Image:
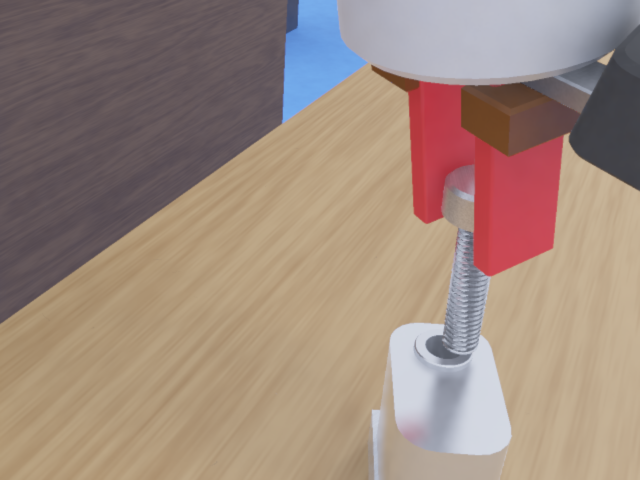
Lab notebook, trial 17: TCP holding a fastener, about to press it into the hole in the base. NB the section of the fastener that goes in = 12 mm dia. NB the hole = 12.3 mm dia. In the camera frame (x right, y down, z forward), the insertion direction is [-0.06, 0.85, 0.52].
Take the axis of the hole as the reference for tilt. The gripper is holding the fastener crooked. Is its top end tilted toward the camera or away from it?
toward

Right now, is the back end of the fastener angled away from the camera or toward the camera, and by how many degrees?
Toward the camera, 1.7 degrees

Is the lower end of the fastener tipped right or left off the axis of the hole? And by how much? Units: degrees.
1.9° right

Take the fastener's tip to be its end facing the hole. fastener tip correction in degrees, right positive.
-1.9
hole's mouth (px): (443, 346)
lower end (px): (459, 343)
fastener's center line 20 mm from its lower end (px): (467, 294)
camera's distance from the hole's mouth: 25.2 cm
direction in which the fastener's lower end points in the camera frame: [-0.02, 0.84, 0.54]
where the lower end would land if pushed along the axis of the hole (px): (458, 348)
